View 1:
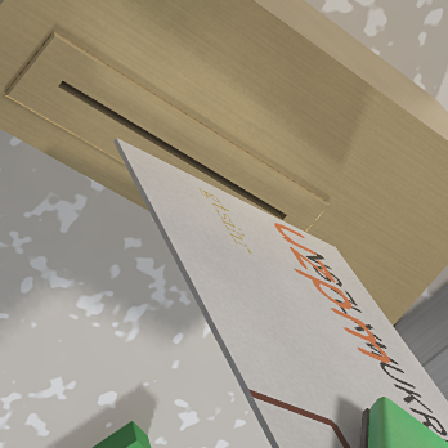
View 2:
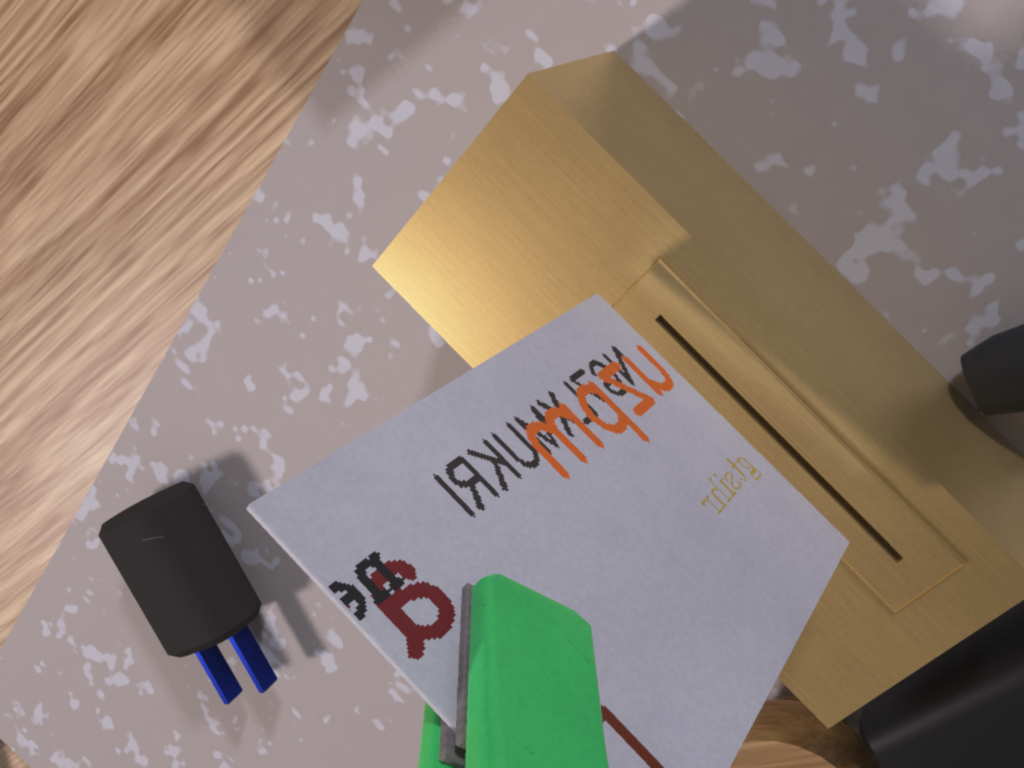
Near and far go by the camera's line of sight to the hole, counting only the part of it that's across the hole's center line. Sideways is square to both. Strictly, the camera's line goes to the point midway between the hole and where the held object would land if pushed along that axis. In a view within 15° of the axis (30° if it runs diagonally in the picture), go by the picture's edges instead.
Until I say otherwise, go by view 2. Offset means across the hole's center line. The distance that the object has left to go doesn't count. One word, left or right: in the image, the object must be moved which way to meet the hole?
right
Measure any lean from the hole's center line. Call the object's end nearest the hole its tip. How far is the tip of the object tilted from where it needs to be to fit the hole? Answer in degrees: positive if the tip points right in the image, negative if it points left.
+4°
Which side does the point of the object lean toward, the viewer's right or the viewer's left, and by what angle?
The viewer's right, 4°
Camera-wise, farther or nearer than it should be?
Nearer
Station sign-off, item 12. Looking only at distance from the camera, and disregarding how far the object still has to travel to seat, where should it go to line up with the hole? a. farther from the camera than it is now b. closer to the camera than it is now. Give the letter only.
a
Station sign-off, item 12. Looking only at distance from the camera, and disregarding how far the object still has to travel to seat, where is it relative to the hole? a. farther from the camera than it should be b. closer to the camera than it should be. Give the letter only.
b
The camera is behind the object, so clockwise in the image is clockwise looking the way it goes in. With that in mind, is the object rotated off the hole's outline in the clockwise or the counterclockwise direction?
It's rotated off in the counterclockwise direction.
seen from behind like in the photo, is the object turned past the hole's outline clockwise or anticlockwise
anticlockwise
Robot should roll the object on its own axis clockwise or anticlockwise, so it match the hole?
clockwise
